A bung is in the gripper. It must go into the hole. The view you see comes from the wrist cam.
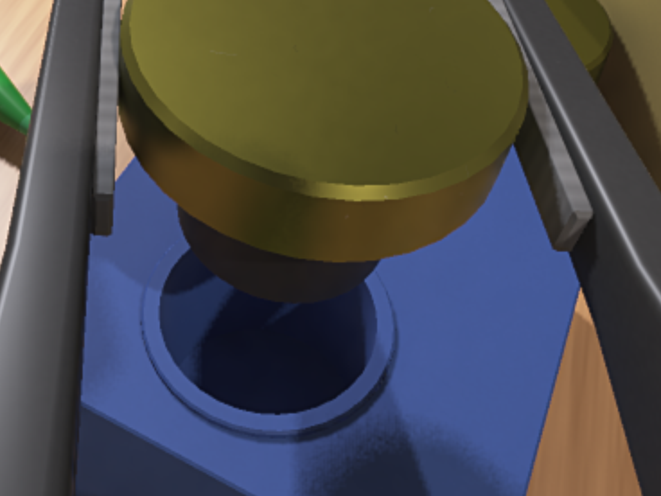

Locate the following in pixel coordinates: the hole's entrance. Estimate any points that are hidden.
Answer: (267, 310)
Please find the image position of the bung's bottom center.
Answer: (282, 210)
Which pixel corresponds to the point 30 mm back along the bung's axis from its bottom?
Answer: (320, 45)
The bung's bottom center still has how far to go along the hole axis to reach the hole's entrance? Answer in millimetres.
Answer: 27.1 mm
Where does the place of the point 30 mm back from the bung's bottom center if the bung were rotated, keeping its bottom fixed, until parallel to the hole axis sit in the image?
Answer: (296, 40)
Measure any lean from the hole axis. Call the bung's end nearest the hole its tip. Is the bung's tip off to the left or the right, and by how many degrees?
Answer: The left, 5°
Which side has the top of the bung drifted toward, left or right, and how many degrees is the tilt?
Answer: Right, 5°
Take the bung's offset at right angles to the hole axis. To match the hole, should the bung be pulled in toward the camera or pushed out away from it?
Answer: Pushed out
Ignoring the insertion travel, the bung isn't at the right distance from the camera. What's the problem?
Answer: It's too close to the camera.
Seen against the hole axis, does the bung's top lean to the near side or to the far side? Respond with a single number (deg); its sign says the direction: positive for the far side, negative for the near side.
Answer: -1
